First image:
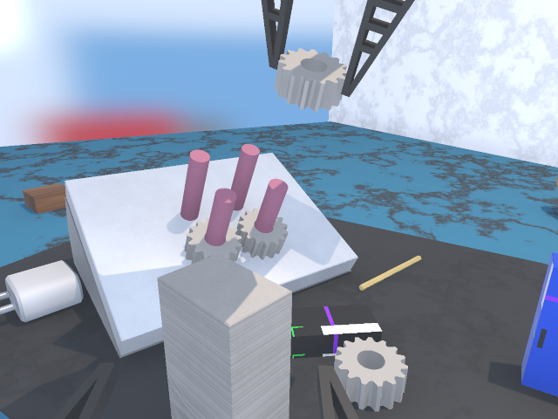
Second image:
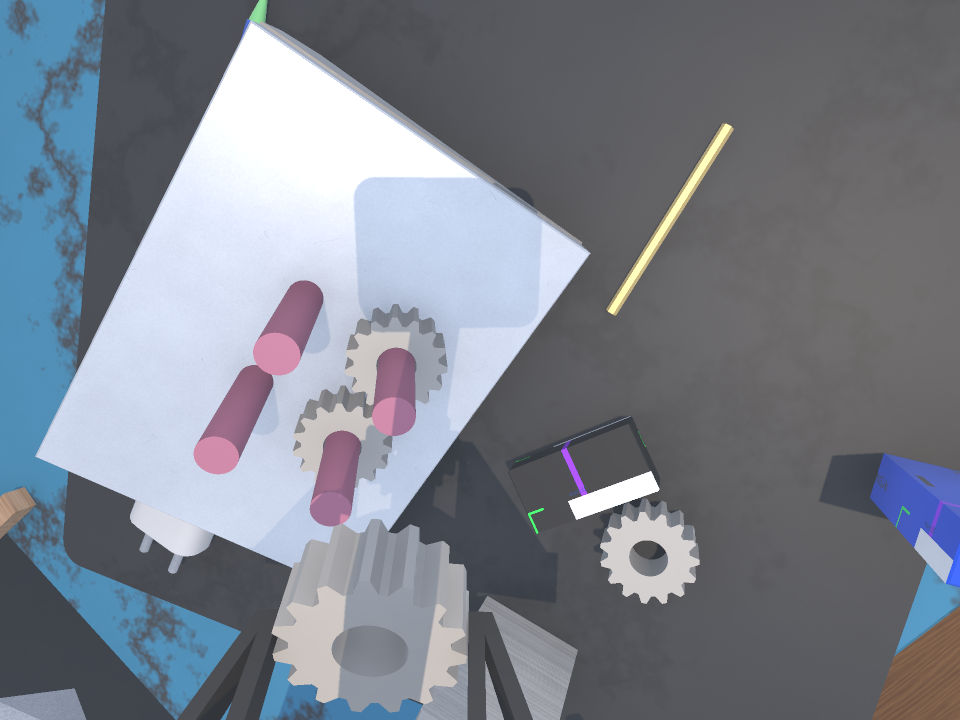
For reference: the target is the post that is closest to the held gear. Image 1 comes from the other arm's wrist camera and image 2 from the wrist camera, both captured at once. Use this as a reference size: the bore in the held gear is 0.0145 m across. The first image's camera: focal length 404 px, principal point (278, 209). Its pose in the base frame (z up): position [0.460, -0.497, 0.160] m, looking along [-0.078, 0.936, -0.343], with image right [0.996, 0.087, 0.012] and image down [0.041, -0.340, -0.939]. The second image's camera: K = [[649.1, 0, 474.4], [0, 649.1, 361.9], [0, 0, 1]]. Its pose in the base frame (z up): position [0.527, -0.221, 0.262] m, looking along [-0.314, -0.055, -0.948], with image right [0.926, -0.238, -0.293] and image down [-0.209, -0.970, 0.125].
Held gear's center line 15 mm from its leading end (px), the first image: (313, 66)
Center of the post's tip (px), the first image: (278, 185)
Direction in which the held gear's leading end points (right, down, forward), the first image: [-0.15, 0.69, 0.71]
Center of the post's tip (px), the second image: (394, 416)
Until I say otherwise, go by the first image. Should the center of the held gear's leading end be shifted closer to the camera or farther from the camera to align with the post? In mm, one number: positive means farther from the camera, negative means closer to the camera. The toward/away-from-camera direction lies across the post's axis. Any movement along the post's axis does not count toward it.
3.4
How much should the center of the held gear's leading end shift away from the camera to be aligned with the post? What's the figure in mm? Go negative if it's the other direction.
3.4
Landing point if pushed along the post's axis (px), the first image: (274, 187)
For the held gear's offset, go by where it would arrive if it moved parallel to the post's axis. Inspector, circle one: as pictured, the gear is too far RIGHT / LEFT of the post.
Left
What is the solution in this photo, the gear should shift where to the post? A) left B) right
B
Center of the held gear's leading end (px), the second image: (380, 586)
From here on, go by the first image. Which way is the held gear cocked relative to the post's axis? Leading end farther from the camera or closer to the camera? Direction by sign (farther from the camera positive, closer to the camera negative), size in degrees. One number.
4
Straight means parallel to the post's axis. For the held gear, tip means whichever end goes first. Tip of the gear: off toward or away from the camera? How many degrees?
Away, 4°
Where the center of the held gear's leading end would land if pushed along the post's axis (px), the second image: (389, 428)
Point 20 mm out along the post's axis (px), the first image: (287, 161)
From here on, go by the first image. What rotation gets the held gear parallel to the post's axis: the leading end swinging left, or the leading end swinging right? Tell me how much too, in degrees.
Left, 6°
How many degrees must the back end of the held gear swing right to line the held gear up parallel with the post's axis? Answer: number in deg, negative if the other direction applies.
6
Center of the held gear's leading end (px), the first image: (308, 92)
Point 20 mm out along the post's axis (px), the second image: (392, 450)
